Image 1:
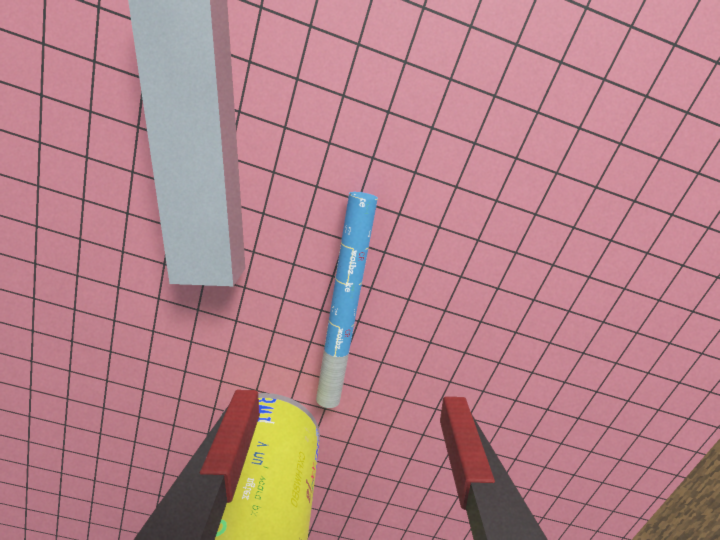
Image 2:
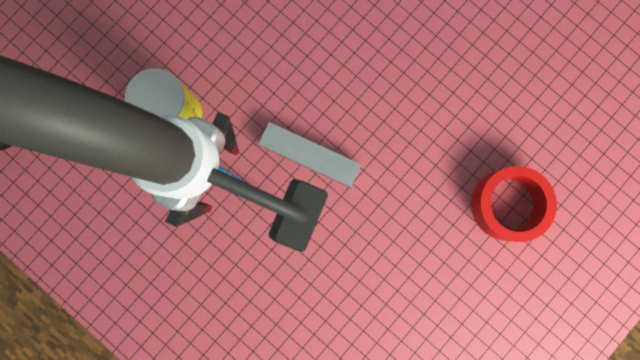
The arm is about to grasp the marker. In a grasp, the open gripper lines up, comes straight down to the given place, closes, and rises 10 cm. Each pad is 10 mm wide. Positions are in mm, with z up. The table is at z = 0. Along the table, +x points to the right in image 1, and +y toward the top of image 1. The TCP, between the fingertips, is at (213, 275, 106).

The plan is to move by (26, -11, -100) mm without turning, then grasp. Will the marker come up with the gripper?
No

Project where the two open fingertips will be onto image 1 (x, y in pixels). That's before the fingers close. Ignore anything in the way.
(340, 306) and (452, 310)

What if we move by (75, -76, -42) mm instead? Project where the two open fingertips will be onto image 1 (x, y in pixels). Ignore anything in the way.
(427, 464) and (554, 468)

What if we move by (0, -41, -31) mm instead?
(281, 427) and (422, 431)
